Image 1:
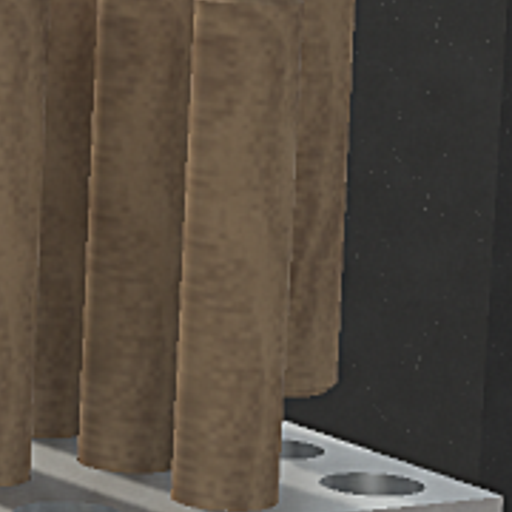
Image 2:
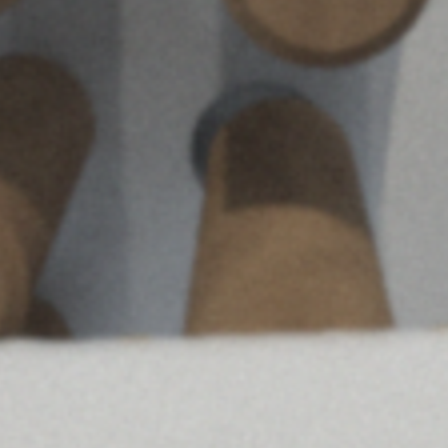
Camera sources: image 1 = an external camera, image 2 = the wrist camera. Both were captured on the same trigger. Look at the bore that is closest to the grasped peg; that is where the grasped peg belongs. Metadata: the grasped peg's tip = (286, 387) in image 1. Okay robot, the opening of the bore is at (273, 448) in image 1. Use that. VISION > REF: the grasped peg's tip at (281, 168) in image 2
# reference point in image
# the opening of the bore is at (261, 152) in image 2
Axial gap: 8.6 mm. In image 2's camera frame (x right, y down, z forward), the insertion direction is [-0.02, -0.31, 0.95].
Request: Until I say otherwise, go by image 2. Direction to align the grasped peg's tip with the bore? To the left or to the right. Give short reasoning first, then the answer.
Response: Leading end at (281, 168), bore at (261, 152)
Gap along the axis ≈ 8.6 mm
Pushed straight in, it lands at (278, 153)
Its miss has a component of 17.6 px to the right
Scale that way ≈ 10.02 px/mm
Offset = 17.6 / 10.02 = 1.8 mm
So: Left
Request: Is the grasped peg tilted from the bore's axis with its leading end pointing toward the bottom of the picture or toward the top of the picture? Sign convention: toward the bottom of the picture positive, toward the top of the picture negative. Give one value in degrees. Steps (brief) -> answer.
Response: Leading end at (281, 168)
50 mm back along its center line: (287, 309)
If it were straight, that would be at (303, 299)
The difference has a component of 10.3 px toward the bottom of the picture
At about 13.97 px/mm, that's 10.3 / 13.97 = 0.7 mm
Its tail end leans asin(0.7 / 50) = 1° that way, so its leading end points toward the top of the picture
So: -1
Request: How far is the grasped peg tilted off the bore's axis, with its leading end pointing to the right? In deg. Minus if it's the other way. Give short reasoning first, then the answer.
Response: Leading end at (281, 168)
50 mm back along its center line: (287, 309)
If it were straight, that would be at (303, 299)
The difference has a component of 16.2 px to the left
At about 14.39 px/mm, that's 16.2 / 14.39 = 1.1 mm
Its tail end leans asin(1.1 / 50) = 1° that way, so its leading end points to the right
So: 1
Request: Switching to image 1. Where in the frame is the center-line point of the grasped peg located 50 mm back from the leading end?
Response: (302, 32)
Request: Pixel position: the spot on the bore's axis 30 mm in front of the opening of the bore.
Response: (284, 237)
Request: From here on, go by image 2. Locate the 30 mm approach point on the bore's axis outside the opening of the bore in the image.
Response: (268, 213)
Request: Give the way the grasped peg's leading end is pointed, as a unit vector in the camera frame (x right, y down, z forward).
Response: [0.01, -0.33, 0.94]
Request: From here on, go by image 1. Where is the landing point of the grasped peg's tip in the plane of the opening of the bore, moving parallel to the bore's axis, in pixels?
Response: (283, 447)
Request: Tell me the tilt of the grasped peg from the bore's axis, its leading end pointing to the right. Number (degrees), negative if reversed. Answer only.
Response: 0
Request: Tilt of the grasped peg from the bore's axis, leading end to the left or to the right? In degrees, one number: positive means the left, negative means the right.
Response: 0
